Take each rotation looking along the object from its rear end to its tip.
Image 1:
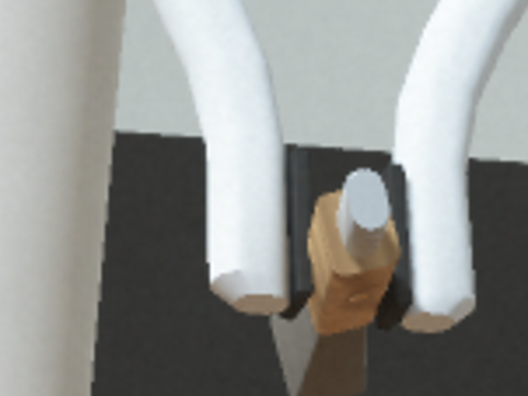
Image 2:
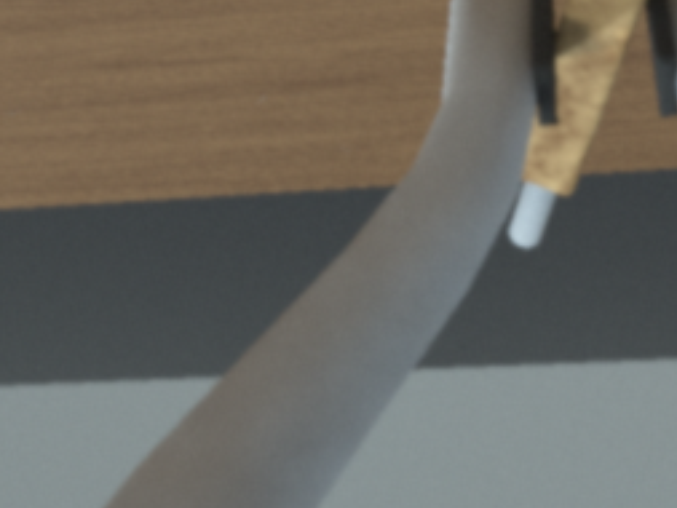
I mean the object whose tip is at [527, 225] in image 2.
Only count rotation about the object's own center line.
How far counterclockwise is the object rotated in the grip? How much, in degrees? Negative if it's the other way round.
-18
